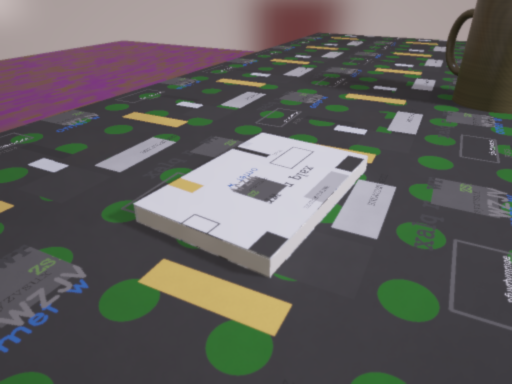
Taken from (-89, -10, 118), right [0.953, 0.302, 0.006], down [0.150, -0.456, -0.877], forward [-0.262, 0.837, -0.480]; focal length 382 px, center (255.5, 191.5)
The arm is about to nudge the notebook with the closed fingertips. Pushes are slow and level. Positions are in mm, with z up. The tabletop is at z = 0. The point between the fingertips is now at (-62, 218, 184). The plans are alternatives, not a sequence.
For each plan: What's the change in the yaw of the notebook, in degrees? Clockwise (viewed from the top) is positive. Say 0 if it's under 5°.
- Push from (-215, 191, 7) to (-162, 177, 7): -25
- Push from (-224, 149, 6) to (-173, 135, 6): -26
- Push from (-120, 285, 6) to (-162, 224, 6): -15
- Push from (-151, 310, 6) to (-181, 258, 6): -15
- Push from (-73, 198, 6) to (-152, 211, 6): -28
